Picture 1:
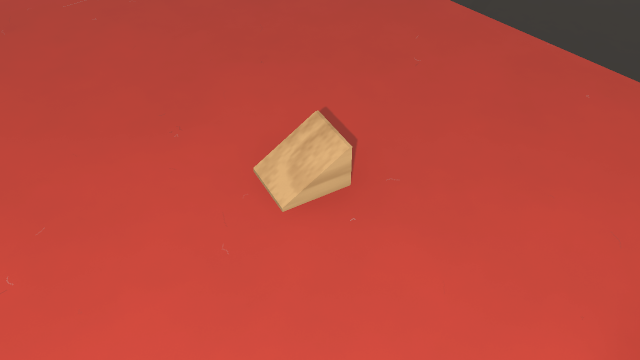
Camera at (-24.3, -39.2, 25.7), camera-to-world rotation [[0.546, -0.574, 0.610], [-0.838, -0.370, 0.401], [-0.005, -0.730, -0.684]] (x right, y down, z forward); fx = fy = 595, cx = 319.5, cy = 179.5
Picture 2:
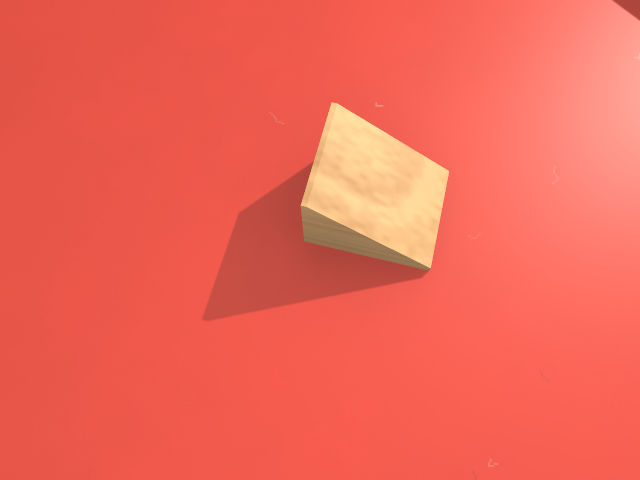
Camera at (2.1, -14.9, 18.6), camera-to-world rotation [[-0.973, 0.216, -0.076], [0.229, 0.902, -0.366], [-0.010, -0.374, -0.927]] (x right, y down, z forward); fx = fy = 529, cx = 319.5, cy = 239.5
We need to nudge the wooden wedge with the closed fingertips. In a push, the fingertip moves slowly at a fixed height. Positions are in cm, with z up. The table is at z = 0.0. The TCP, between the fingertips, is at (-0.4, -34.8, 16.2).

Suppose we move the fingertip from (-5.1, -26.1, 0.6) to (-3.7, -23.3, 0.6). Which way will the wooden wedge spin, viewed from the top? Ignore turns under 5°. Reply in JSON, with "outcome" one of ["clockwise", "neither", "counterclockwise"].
{"outcome": "clockwise"}

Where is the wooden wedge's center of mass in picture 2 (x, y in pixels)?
(362, 190)
